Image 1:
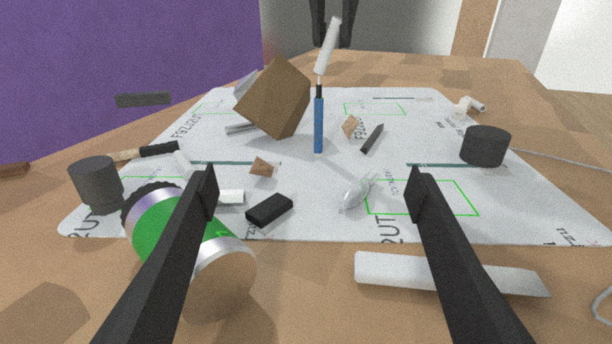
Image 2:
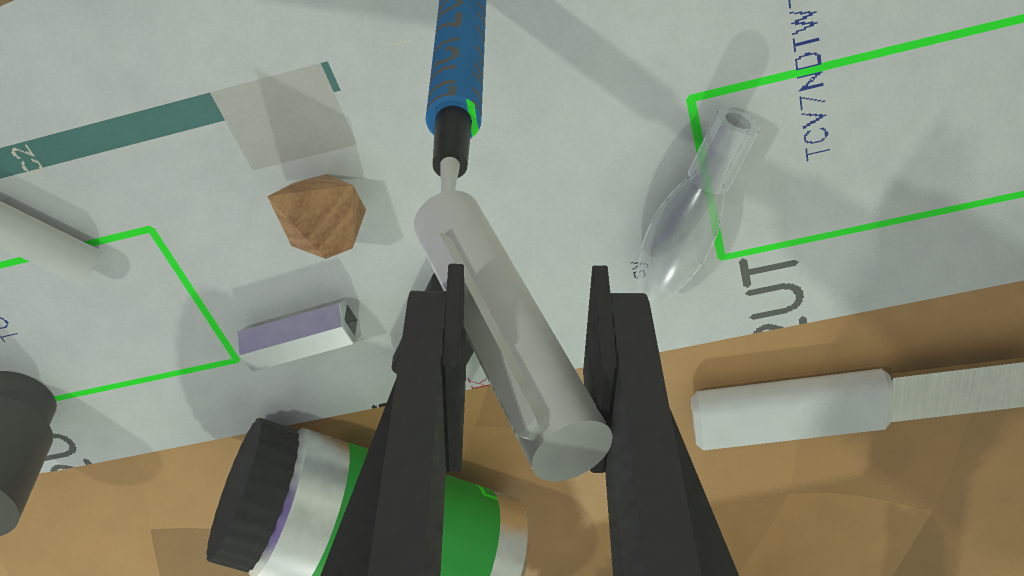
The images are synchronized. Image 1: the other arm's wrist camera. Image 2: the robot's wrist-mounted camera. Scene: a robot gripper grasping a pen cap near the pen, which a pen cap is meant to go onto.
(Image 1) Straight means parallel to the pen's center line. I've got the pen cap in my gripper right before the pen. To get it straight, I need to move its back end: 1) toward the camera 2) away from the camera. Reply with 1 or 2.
2
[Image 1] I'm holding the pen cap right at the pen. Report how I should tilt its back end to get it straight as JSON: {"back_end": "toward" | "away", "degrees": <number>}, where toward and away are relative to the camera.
{"back_end": "away", "degrees": 7}
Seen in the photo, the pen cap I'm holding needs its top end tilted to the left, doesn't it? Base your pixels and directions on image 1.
Yes
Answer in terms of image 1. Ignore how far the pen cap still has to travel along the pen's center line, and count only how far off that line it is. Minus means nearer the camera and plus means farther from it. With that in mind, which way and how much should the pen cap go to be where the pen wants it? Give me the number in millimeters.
+1.8 mm
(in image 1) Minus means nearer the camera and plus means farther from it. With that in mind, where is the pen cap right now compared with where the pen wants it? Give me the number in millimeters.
-1.8 mm
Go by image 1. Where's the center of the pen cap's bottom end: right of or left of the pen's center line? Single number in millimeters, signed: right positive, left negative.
-0.7
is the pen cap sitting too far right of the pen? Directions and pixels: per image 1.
no
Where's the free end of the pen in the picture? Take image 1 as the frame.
(319, 75)
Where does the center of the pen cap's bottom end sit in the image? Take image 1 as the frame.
(318, 72)
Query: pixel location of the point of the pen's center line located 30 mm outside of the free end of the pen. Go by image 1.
(319, 41)
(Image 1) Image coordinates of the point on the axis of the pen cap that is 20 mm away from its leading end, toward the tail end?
(326, 51)
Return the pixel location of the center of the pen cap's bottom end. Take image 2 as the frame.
(446, 218)
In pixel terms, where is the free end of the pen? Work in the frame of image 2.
(447, 197)
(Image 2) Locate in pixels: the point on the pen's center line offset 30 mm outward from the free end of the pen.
(437, 329)
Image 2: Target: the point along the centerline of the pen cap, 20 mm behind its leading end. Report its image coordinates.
(490, 299)
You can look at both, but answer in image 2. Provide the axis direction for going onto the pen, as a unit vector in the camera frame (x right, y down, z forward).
[0.00, -0.66, 0.75]
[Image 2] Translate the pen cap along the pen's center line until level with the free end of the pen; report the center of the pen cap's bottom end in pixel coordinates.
(447, 206)
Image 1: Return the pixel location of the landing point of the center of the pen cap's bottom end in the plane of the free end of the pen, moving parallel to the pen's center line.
(318, 75)
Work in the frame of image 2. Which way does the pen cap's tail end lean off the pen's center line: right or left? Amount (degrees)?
21 degrees right
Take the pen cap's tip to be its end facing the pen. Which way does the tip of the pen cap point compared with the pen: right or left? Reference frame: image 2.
Left
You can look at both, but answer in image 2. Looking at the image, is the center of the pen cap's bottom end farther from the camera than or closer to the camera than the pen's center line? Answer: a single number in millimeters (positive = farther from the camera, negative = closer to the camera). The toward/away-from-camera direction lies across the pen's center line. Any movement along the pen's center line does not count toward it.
1.9
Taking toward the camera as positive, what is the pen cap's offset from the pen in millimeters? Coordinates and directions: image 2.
-1.9 mm
